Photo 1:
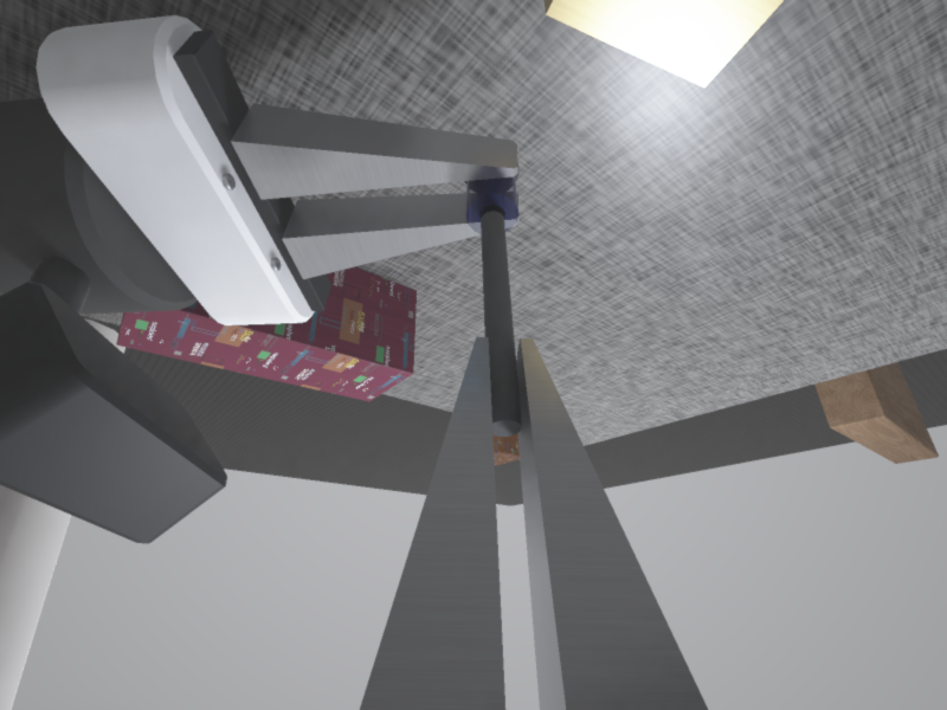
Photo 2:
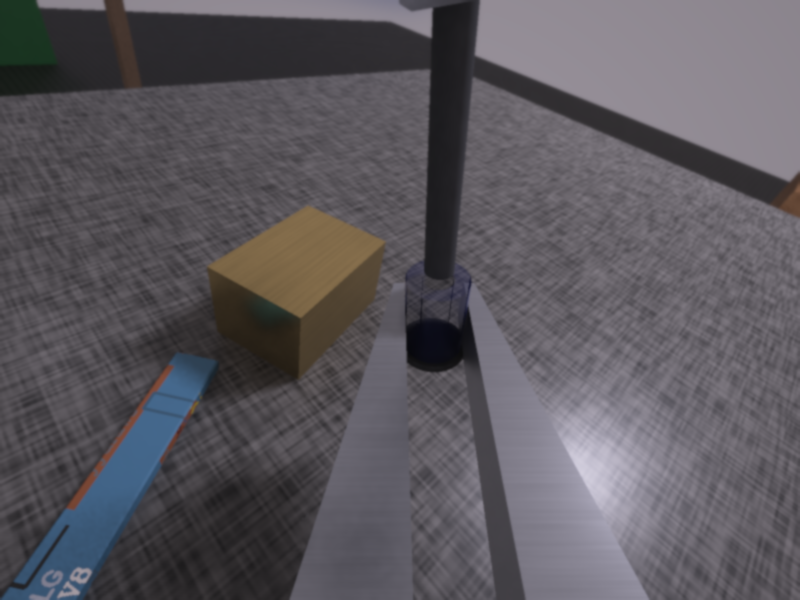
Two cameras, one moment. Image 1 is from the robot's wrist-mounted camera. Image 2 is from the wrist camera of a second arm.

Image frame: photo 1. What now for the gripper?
It's lined up and straight, so push it straight in.
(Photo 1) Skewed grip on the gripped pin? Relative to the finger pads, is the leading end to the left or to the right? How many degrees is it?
Left, 1°
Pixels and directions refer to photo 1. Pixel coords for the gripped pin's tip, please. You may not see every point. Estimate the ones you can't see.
(492, 221)
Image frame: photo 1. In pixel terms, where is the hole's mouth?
(492, 215)
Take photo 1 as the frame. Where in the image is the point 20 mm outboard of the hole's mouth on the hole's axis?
(493, 260)
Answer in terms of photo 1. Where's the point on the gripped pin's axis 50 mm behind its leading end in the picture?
(500, 348)
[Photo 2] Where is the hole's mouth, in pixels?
(438, 278)
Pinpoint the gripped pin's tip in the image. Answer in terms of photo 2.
(439, 270)
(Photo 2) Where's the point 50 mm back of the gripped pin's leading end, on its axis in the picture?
(454, 23)
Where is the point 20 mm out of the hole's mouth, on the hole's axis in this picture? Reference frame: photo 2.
(445, 206)
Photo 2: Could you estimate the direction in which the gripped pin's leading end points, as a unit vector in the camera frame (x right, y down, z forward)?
[0.02, 0.75, 0.67]
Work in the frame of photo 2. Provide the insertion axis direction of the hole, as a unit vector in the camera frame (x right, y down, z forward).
[0.00, 0.73, 0.68]
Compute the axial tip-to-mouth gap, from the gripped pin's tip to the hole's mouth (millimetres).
2.6 mm
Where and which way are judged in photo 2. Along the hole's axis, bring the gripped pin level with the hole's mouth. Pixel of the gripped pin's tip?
(438, 278)
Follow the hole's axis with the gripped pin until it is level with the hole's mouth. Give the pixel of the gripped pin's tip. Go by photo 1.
(492, 215)
